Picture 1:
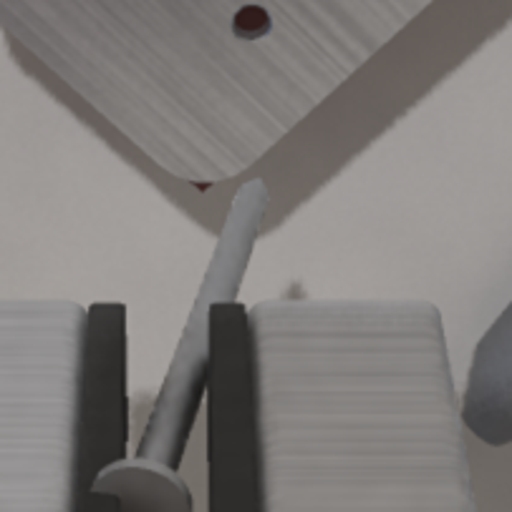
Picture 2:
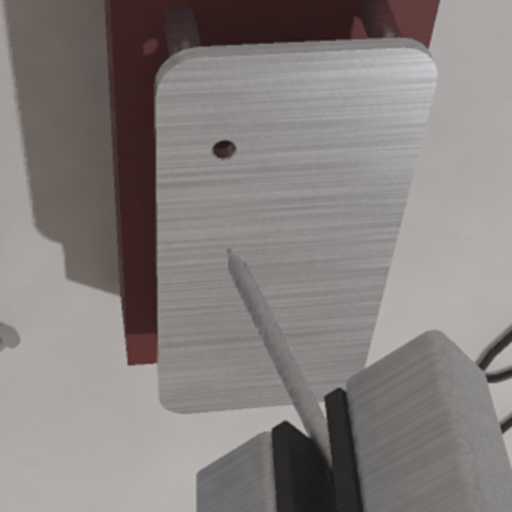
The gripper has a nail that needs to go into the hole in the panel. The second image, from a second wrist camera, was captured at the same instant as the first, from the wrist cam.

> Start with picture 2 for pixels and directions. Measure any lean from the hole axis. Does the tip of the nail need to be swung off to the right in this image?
Yes.
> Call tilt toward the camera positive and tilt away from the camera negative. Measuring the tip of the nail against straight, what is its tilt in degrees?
-2°
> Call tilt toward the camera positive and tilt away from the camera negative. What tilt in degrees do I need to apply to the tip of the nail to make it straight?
+2°
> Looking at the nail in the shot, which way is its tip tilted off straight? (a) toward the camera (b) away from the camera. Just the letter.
b
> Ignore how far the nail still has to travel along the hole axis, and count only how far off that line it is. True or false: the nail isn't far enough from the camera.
True
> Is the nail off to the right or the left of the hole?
It's off to the left.
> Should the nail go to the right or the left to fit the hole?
It should go to the right.
